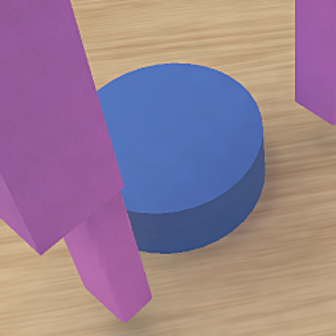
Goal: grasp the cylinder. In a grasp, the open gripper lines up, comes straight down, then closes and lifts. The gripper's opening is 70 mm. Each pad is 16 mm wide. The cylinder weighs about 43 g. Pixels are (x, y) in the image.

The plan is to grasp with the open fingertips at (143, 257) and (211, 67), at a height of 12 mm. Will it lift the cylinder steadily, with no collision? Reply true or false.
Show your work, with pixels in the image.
Way in: clear.
The fingers overlap it by 8 mm from their tips.
Width at the pads: 54 mm
Once gripped, the pads press on it head-on.
Weight: about 43 g
Center of mass: (170, 153), 3 mm horizontally from the middle of where it's gripped
The pads can hold that.
Answer: true
